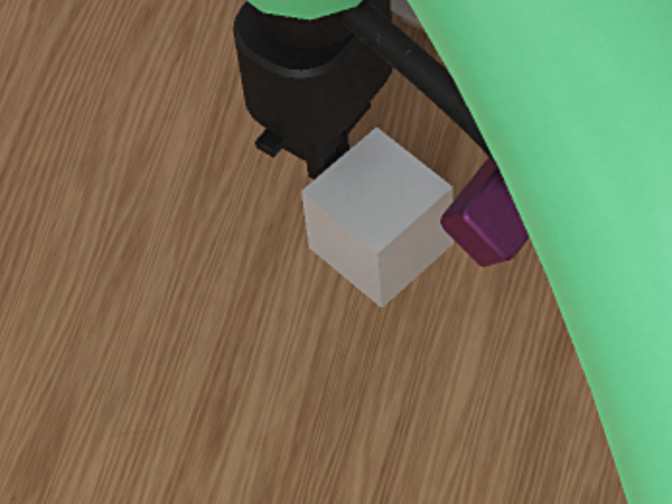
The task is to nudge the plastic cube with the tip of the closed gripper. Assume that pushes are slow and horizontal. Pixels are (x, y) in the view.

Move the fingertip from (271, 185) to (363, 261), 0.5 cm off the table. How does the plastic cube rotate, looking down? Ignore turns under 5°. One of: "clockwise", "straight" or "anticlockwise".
anticlockwise

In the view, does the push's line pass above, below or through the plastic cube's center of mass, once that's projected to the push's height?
Below it

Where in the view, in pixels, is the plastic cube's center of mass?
(379, 218)

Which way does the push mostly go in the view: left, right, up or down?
right
